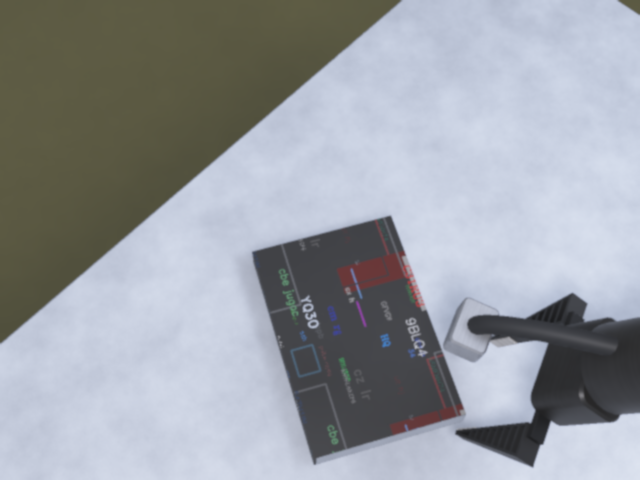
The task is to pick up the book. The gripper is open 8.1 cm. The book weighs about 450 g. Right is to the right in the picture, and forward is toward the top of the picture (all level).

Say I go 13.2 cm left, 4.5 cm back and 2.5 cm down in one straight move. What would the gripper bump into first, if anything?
The book
